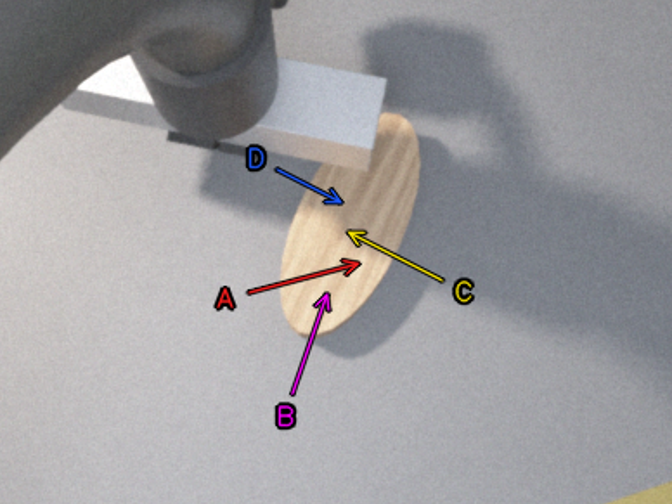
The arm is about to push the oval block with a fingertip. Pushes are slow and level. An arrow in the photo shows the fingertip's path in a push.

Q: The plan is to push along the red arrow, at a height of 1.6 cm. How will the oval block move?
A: It slides, and turns counterclockwise by about 30° (seen from above).
